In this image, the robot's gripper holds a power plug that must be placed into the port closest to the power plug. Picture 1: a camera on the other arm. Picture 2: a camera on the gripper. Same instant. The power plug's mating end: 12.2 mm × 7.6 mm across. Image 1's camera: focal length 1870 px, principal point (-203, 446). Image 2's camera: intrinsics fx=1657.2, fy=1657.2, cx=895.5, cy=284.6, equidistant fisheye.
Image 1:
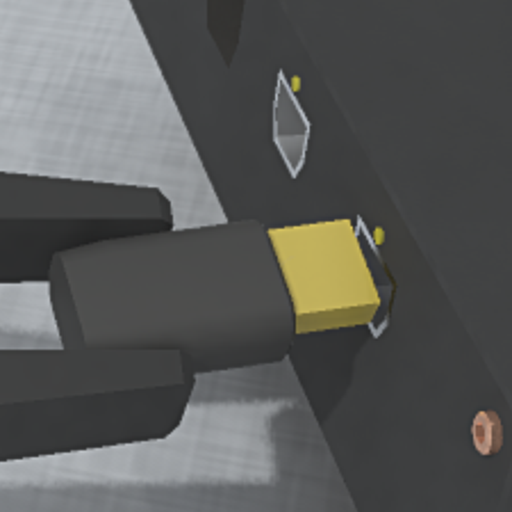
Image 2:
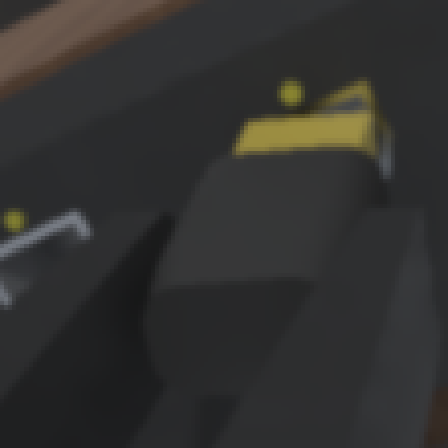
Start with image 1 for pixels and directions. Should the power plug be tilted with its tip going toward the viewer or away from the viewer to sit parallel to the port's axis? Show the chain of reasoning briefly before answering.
Tip at (357, 277)
30 mm back along its center line: (119, 311)
If it were straight, that would be at (114, 294)
The difference has a component of 3.0 px toward the viewer
At about 1.82 px/mm, that's 3.0 / 1.82 = 1.6 mm
Its back end leans asin(1.6 / 30) = 3° that way, so its tip points away from the viewer
Answer: toward
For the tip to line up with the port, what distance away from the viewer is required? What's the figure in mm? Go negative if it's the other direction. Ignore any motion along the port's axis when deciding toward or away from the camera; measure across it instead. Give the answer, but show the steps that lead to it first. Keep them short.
Image 1: tip at (357, 277), port at (370, 282)
Image 2: tip at (315, 152), port at (324, 152)
Let g be the gap along the axis, d the offset away from image 1's camera, and s the offset downward in image 1
s ≈ -0.7 mm
In image 1 it looks 1.5 mm out along the axis: 0.94 g + 0.34 d = 1.5
In image 2 it looks 0.4 mm out along the axis: 0.47 g + 0.88 d - 0.06 s = 0.4
Solving: g = 1.8 mm, d = -0.6 mm
Answer: +0.6
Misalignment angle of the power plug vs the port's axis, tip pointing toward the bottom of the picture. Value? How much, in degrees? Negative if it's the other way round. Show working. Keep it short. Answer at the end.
Tip at (357, 277)
30 mm back along its center line: (119, 311)
If it were straight, that would be at (114, 294)
The difference has a component of 17.4 px toward the bottom of the picture
At about 8.32 px/mm, that's 17.4 / 8.32 = 2.1 mm
Its back end leans asin(2.1 / 30) = 4° that way, so its tip points toward the top of the picture
Answer: -4
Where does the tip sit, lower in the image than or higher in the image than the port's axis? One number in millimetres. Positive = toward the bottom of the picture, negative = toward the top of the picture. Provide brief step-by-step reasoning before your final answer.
Tip at (357, 277), port at (370, 282)
Gap along the axis ≈ 1.8 mm
Pushed straight in, it lands at (371, 276)
Its miss has a component of 5.6 px toward the top of the picture
Scale that way ≈ 8.23 px/mm
Offset = 5.6 / 8.23 = 0.7 mm
Answer: -0.7
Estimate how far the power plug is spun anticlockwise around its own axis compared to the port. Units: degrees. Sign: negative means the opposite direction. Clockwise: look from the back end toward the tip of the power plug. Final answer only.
-20
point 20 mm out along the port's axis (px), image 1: (209, 293)
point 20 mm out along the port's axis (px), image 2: (270, 245)
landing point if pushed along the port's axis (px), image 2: (320, 144)
